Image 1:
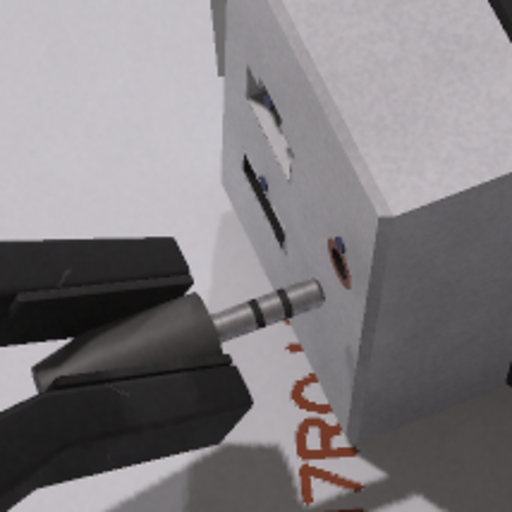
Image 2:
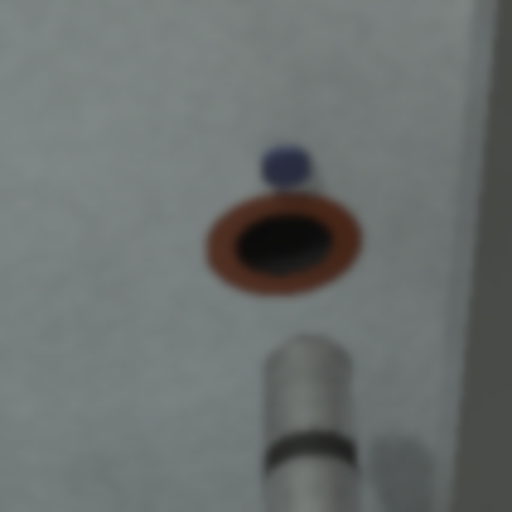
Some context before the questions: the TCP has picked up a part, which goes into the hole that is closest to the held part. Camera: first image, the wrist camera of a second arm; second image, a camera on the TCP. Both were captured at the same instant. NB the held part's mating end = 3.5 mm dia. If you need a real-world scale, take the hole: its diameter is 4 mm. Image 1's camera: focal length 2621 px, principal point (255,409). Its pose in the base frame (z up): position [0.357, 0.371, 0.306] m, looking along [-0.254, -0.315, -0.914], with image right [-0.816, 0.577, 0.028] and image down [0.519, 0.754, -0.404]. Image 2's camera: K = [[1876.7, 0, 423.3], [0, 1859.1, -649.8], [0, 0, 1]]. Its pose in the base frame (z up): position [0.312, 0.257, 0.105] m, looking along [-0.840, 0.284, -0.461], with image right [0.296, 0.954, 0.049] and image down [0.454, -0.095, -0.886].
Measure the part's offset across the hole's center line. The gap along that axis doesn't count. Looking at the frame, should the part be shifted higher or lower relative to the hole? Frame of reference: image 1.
Higher

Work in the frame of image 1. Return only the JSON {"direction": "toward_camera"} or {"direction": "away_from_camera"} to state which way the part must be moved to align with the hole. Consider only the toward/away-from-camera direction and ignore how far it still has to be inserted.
{"direction": "toward_camera"}

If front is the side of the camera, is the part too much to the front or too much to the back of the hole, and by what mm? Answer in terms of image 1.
Too much to the back, 2.6 mm.

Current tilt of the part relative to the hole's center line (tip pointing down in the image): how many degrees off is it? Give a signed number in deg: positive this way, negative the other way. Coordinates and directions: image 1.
1

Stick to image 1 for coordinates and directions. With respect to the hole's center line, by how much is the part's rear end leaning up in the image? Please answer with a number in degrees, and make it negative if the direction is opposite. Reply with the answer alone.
1

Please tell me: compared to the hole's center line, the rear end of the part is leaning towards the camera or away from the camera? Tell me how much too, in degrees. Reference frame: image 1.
0 degrees
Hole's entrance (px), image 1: (339,263)
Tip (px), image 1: (320,290)
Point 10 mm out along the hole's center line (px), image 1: (259,294)
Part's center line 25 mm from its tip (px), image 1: (119,364)
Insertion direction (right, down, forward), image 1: [0.92, -0.36, 0.19]
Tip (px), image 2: (307,354)
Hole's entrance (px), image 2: (283,244)
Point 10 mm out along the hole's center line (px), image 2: (293,494)
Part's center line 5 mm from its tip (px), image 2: (311,479)
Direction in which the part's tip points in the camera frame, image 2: [-0.09, -0.46, 0.88]
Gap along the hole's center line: 2.6 mm
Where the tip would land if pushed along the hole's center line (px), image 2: (304,295)
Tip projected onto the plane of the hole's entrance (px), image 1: (341,282)

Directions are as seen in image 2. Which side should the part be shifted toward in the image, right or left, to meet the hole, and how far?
Left, 0.7 mm

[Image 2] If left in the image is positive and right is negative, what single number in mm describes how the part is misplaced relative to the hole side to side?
-0.7 mm
